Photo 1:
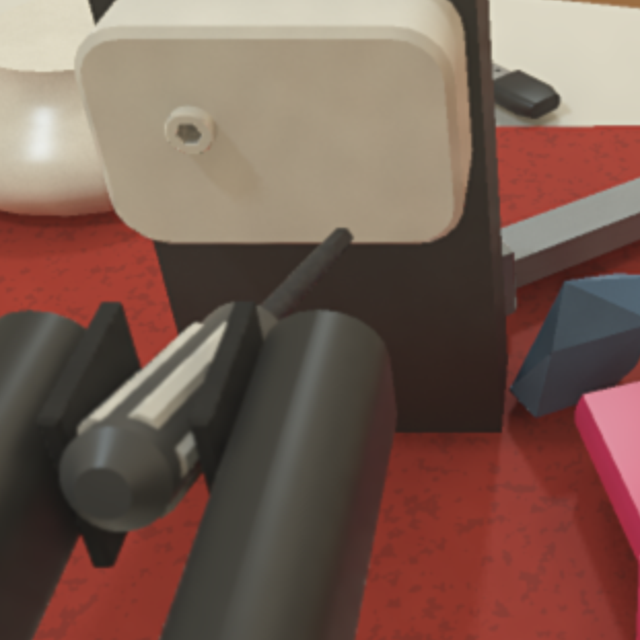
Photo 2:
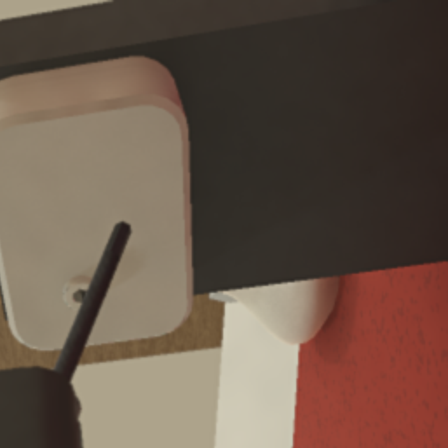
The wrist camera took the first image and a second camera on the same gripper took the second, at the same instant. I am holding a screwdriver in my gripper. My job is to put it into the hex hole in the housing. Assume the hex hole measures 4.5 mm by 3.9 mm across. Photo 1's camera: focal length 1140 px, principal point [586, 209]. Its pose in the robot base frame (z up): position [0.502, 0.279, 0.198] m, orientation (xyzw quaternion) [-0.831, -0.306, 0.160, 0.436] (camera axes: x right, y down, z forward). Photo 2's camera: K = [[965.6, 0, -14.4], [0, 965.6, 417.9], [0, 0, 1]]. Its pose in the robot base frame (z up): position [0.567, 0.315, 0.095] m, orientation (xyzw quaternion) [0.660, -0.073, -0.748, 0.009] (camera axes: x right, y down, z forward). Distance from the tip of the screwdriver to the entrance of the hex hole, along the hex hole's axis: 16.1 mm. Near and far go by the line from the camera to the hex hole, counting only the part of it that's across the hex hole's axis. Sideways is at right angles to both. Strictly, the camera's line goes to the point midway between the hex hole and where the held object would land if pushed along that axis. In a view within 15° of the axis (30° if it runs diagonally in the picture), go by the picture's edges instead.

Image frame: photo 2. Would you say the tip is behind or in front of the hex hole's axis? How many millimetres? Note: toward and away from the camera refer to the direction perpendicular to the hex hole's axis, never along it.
28.1 mm in front

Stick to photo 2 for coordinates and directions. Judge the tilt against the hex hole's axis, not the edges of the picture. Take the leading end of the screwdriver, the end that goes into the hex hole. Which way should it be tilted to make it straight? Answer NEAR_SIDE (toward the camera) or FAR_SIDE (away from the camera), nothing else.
FAR_SIDE

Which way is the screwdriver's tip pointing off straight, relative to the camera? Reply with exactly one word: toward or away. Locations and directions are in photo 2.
toward

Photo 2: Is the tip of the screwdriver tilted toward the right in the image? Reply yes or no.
yes

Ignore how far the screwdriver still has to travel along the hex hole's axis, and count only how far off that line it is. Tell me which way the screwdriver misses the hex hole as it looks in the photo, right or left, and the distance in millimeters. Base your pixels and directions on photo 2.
Right, 11.2 millimeters

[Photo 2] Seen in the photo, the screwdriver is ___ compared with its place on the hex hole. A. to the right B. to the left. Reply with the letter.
A

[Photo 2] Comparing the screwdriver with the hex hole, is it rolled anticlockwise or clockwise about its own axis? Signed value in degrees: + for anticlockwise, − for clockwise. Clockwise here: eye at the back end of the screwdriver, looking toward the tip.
0
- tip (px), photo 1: [343, 237]
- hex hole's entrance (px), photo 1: [188, 134]
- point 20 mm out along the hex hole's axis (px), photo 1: [152, 198]
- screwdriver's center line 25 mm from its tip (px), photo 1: [300, 282]
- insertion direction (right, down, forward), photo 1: [0.00, -0.57, 0.82]
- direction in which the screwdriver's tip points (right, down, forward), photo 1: [0.04, -0.24, 0.97]
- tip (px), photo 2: [123, 227]
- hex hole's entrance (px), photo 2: [81, 296]
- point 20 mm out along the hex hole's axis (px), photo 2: [87, 351]
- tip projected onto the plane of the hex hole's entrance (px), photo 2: [116, 186]
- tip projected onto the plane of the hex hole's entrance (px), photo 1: [358, 184]

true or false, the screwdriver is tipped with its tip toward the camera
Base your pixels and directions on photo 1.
false

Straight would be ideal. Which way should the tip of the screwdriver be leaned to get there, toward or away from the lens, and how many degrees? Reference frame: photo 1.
Toward the lens, 17°
